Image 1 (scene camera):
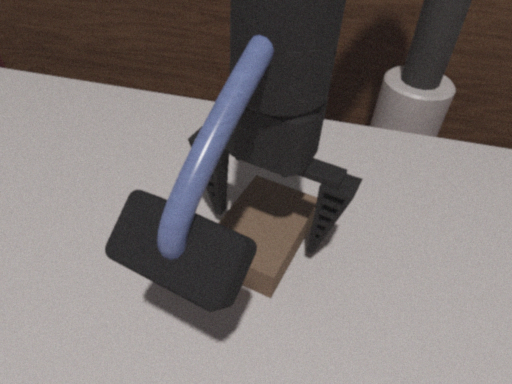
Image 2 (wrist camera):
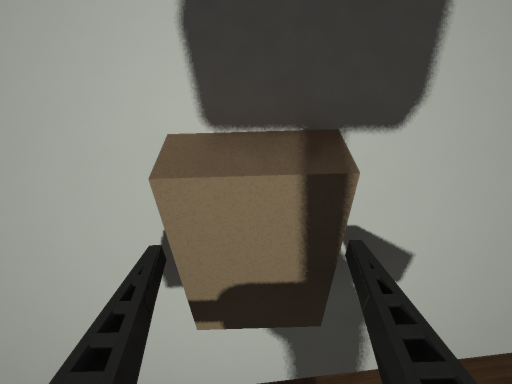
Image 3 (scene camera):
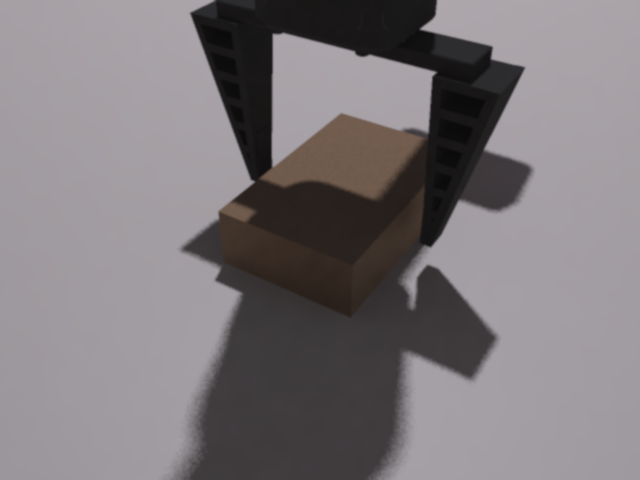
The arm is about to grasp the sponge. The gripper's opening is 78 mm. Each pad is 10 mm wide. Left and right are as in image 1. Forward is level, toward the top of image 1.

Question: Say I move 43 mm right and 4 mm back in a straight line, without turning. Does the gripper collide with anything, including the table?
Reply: Yes.
